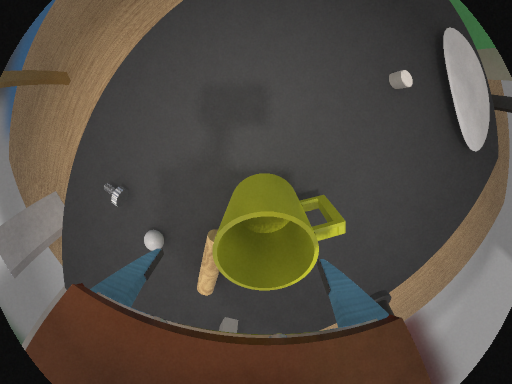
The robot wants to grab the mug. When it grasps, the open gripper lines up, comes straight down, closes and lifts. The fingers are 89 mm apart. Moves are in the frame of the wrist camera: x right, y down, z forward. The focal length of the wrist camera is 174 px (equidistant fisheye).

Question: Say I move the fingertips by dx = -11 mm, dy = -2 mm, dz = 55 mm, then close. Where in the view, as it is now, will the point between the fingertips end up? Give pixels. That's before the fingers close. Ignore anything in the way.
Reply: (231, 233)

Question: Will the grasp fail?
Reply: No

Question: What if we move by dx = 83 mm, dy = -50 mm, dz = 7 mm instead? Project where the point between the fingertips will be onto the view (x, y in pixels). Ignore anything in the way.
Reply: (369, 171)

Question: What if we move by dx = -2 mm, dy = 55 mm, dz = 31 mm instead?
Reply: (240, 306)

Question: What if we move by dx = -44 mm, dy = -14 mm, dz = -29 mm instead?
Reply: (130, 244)

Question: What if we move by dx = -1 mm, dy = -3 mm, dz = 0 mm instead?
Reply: (234, 255)

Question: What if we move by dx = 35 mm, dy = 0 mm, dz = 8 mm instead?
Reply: (298, 254)

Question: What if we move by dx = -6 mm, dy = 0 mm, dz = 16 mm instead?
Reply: (230, 251)

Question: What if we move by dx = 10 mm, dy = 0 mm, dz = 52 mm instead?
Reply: (255, 236)

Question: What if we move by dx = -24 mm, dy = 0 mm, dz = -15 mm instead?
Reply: (185, 268)
